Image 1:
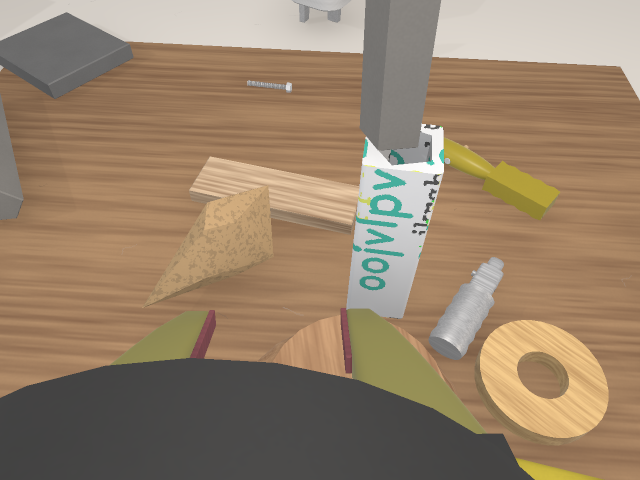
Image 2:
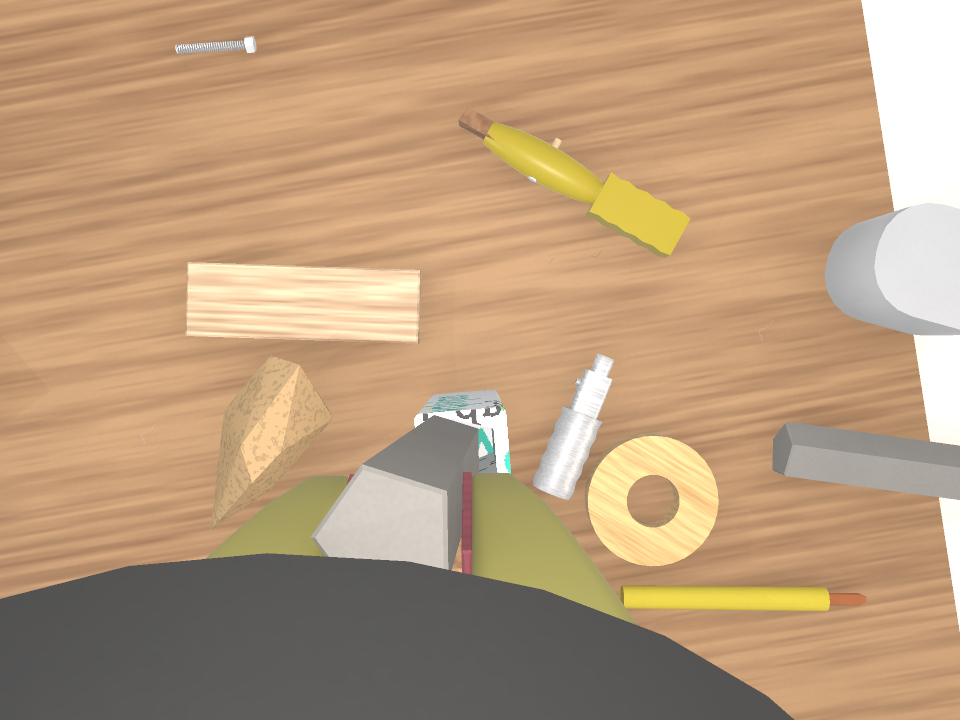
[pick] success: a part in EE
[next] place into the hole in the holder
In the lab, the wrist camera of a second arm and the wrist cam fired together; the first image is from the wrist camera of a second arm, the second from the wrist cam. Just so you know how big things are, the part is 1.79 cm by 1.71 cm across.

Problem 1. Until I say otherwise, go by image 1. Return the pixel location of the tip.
[392, 133]
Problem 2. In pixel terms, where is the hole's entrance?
[404, 145]
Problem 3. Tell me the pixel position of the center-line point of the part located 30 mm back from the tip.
[403, 30]
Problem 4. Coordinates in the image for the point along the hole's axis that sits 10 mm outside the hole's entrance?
[409, 116]
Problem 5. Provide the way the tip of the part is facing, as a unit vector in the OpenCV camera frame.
[0.02, 0.66, 0.75]
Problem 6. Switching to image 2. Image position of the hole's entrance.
[463, 454]
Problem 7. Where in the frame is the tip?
[446, 451]
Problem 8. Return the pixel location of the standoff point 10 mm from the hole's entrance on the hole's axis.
[462, 460]
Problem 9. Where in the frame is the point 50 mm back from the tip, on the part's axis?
[424, 482]
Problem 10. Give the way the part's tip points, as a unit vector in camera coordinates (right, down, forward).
[0.04, 0.00, 1.00]
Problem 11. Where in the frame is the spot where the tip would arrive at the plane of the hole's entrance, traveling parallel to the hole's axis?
[447, 450]
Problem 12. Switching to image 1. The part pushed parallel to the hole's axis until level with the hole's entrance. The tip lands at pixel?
[391, 140]
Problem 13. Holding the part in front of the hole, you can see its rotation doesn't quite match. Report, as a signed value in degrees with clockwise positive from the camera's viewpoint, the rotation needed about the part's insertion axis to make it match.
-4 degrees
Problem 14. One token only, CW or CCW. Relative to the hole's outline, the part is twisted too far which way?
CW
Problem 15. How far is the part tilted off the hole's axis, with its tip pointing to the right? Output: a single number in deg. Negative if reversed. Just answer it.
3
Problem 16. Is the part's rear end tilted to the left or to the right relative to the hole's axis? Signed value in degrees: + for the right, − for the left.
-3
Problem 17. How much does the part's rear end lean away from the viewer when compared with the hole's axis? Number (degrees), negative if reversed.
1
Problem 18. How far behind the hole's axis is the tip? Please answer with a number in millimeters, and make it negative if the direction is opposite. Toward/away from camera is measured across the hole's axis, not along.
1.1
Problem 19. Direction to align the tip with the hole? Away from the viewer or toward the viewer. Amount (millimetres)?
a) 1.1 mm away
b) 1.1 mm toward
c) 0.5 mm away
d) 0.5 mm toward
b
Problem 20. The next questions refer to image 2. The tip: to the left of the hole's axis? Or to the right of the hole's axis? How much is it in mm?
Left, 3.9 mm
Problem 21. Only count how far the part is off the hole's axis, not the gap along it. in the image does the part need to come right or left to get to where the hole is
right
